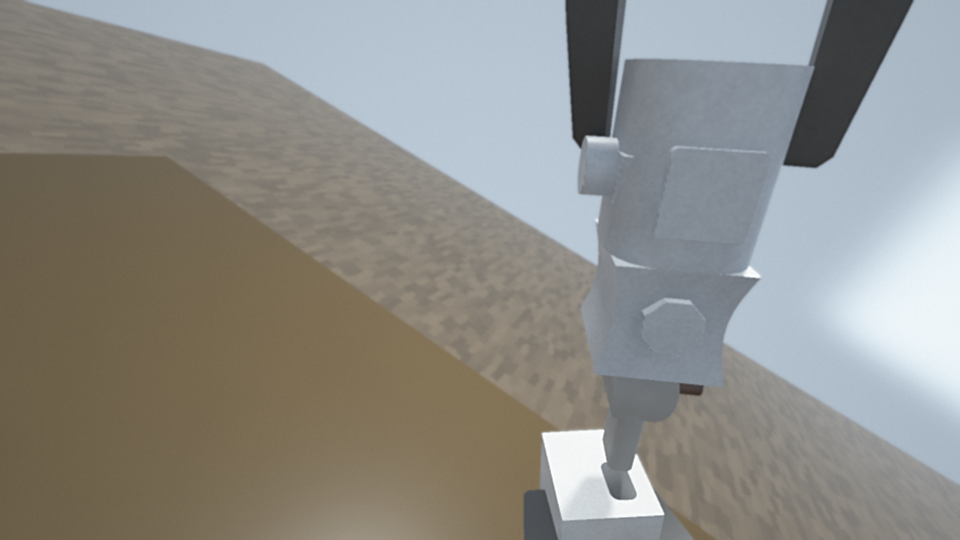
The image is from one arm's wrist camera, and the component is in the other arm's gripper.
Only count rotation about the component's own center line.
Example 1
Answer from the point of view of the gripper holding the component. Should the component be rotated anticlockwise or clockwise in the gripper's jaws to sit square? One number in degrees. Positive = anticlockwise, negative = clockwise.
-21
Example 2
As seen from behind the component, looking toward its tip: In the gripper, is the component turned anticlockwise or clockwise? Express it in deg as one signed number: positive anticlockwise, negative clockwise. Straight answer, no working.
21
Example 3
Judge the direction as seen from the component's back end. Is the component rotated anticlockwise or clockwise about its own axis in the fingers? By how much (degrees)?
anticlockwise, 21 degrees
